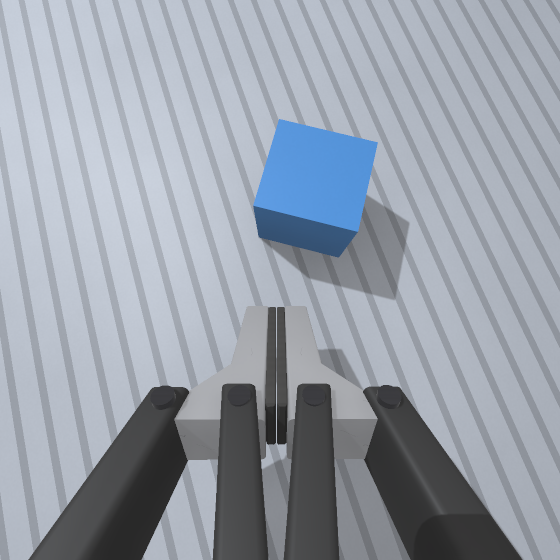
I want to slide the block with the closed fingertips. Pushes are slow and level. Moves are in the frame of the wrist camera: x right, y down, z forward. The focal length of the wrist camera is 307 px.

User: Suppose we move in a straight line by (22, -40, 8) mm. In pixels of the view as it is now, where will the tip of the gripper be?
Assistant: (344, 202)

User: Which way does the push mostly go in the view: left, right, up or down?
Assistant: up

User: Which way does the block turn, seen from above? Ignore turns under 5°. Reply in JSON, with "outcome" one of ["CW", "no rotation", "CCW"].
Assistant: {"outcome": "CCW"}

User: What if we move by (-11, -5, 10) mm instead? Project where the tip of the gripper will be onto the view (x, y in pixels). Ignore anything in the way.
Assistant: (245, 306)

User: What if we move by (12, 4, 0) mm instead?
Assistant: (314, 337)
